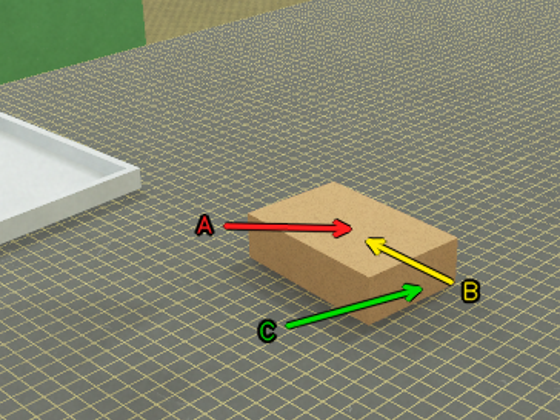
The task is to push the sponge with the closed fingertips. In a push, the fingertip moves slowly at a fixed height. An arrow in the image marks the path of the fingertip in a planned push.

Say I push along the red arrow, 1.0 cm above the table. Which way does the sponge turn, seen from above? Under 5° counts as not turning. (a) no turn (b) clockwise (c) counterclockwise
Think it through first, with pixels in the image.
The push goes from [226, 226] to [347, 228].
In the image, it goes mostly right.
The center of mass is at [349, 247]. Projected to the push's height, it's at [349, 253].
The push's line passes above the center of mass.
Pushing right, above the center of mass, turns it clockwise.
Answer: b
